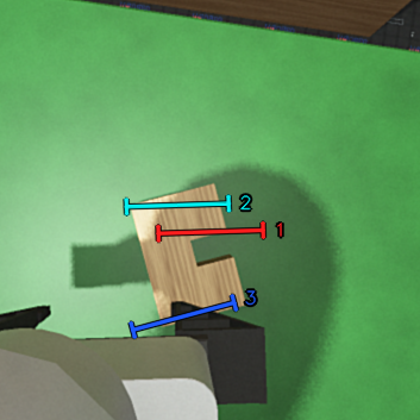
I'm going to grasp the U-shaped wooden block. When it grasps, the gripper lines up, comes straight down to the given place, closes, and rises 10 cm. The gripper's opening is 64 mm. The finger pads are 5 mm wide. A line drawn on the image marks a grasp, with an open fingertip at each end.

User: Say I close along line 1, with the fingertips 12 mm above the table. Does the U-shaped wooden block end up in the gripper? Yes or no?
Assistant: No
